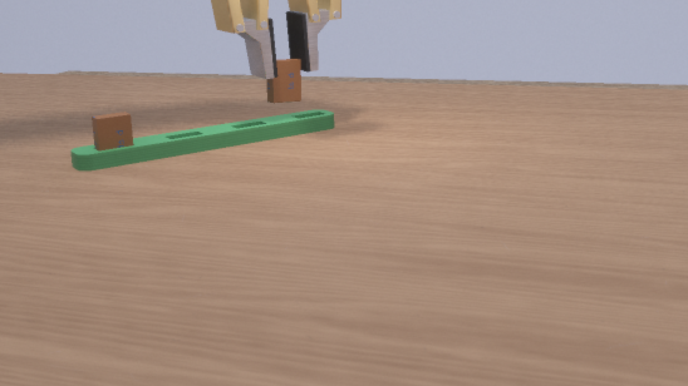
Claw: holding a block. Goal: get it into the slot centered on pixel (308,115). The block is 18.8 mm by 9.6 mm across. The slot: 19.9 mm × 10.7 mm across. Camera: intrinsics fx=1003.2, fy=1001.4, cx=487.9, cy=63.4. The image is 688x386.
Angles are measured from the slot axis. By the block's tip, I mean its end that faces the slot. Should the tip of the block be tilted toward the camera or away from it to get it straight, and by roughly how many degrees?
Away from the camera, 4°
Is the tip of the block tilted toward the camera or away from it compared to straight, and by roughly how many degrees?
Toward the camera, 4°
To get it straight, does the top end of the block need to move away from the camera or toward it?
Toward
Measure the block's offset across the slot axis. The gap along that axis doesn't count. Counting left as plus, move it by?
-15 mm
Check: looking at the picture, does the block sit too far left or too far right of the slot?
Too far left
